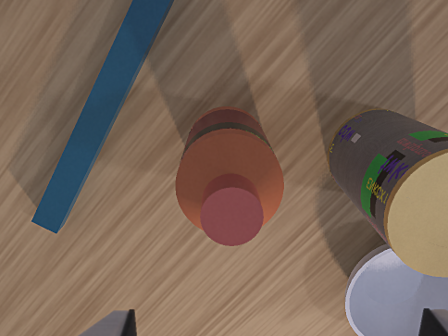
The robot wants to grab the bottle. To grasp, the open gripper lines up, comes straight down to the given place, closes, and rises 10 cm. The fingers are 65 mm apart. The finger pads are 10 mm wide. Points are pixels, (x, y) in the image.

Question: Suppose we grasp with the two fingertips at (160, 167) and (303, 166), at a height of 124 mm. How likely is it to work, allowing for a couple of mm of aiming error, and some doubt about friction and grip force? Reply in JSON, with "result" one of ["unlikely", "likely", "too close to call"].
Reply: {"result": "unlikely"}
